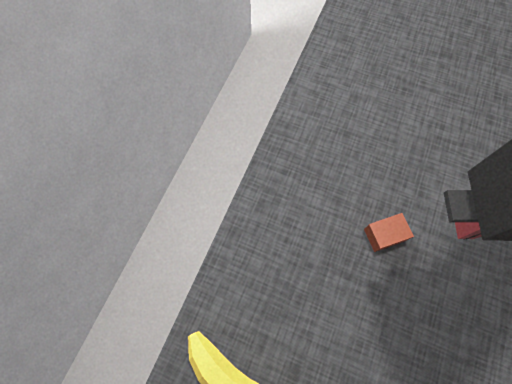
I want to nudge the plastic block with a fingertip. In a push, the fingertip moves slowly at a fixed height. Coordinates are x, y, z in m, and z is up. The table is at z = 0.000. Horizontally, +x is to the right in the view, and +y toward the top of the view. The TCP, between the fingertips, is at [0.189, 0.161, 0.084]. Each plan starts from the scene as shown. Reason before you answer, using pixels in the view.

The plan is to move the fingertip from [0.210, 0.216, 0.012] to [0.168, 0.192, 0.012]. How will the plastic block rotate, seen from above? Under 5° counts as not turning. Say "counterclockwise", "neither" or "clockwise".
Center of mass: [388, 232]
Path: [435, 195] to [397, 217]
Looking along the push, its line passes 0.008 m right of the center of mass.
Pushing on the right turns it counterclockwise.
Answer: counterclockwise

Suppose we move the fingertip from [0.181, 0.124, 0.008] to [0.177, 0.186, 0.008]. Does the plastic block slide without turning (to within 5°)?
Center of mass: [388, 232]
Path: [419, 288] to [405, 225]
Looking along the push, its line passes 0.020 m right of the center of mass.
Pushing on the right turns it counterclockwise.
Answer: No

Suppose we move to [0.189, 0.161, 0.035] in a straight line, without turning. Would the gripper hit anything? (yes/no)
Path of the gripper's tip: [463, 231] to [434, 244]
Height above the table: 0.084 m to 0.035 m
Nothing is in the way.
Answer: no

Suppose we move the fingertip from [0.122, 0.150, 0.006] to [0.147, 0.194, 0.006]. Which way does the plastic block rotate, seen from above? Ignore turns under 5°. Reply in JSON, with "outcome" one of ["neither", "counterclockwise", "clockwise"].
Center of mass: [388, 232]
Path: [354, 261] to [374, 218]
Looking along the push, its line passes 0.017 m left of the center of mass.
Pushing on the left turns it clockwise.
Answer: {"outcome": "clockwise"}

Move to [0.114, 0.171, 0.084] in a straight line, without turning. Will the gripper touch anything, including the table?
Path of the gripper's tip: [463, 231] to [366, 218]
Height above the table: 0.084 m to 0.084 m
Nothing is in the way.
Answer: No

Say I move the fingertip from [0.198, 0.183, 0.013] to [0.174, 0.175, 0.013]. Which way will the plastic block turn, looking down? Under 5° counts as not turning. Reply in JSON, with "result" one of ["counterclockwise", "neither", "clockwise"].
Center of mass: [388, 232]
Path: [429, 227] to [406, 235]
Looking along the push, its line passes 0.009 m left of the center of mass.
Pushing on the left turns it clockwise.
Answer: {"result": "clockwise"}

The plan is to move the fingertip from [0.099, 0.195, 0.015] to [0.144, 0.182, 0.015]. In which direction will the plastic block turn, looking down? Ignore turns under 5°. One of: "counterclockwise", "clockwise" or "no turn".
Center of mass: [388, 232]
Path: [329, 214] to [375, 227]
Looking along the push, its line passes 0.001 m left of the center of mass.
That leaves almost no lever to turn it.
Answer: no turn
